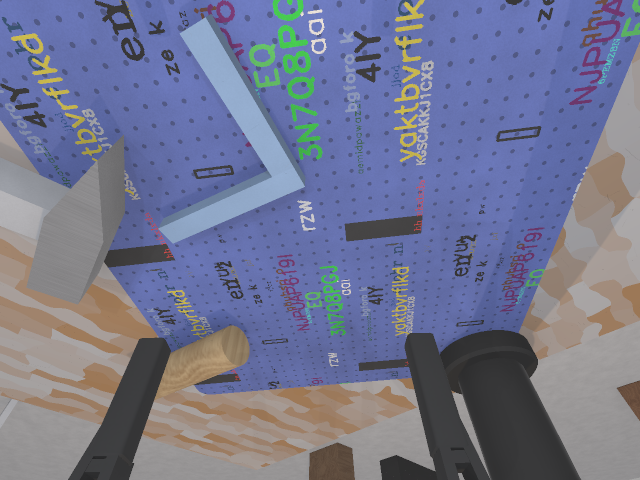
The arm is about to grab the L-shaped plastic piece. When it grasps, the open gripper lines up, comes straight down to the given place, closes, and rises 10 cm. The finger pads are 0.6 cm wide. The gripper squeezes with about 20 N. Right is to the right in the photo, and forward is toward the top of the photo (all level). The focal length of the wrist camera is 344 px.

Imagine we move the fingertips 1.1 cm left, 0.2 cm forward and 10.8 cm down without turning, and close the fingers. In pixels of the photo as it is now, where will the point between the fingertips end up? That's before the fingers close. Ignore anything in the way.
(278, 183)

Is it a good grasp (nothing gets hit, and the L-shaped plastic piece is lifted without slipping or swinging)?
Yes.
